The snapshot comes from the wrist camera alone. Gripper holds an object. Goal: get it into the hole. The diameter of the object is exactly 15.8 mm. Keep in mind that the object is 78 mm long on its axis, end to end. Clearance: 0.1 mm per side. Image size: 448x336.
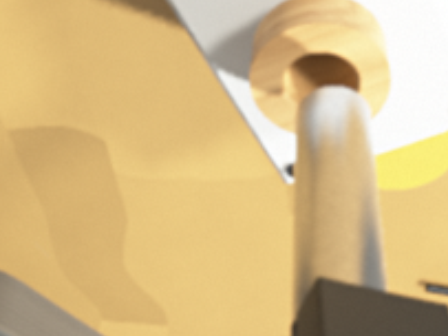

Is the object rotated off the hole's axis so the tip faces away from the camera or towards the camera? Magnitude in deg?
0°
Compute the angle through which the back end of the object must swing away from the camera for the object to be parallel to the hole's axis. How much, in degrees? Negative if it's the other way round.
0
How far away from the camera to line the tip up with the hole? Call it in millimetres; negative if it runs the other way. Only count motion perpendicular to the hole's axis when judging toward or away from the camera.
-0.9
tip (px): (332, 117)
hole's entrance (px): (320, 84)
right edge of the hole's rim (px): (357, 82)
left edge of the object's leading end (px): (295, 118)
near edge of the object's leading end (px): (332, 86)
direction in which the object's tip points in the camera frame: [-0.02, -0.58, 0.81]
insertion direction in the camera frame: [-0.02, -0.58, 0.81]
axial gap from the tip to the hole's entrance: 10.5 mm
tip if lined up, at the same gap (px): (321, 114)
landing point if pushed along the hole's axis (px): (331, 87)
